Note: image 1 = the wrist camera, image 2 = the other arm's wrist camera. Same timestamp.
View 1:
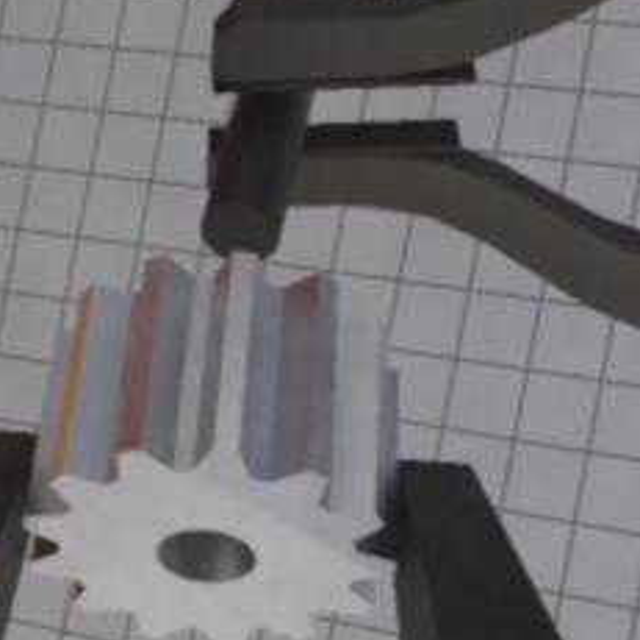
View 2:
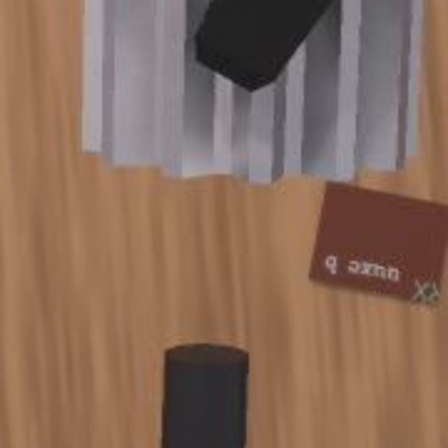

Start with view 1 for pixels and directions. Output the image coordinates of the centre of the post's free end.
[239, 233]
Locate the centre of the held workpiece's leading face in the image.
[224, 369]
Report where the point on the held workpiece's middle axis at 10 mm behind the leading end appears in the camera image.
[215, 461]
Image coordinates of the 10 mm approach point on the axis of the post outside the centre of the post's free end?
[220, 309]
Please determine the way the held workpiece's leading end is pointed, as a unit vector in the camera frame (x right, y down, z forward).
[0.13, -0.83, 0.55]
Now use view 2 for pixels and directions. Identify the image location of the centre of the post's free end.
[206, 353]
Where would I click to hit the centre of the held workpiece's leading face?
[248, 147]
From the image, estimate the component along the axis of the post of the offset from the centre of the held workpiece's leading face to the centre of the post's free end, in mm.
19.7 mm
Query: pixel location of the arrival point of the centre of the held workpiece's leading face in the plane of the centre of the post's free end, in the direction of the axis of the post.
[241, 360]
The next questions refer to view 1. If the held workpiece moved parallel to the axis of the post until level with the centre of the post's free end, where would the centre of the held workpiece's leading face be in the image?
[263, 213]
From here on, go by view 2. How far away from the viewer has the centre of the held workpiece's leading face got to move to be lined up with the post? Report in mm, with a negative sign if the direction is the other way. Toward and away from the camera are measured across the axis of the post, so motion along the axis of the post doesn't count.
2.1
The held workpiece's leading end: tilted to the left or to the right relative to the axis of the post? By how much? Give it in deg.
0°
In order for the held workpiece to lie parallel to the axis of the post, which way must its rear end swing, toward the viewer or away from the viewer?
Away
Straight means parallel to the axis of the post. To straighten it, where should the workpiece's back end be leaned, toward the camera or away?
It should be leaned away from the camera.
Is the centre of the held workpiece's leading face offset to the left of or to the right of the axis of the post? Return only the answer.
Right
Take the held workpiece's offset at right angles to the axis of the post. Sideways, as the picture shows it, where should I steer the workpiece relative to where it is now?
Further left
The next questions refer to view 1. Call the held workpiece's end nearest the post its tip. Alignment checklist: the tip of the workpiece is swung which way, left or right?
left
